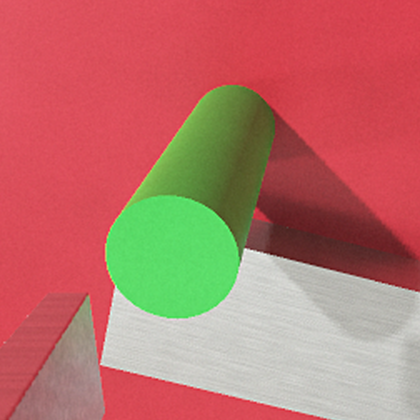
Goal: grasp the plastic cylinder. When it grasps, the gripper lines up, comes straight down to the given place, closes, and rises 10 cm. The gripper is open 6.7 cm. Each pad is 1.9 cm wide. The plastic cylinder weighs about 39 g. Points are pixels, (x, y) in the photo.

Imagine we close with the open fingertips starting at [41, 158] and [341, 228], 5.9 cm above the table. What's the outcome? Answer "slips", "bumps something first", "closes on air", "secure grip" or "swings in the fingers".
secure grip
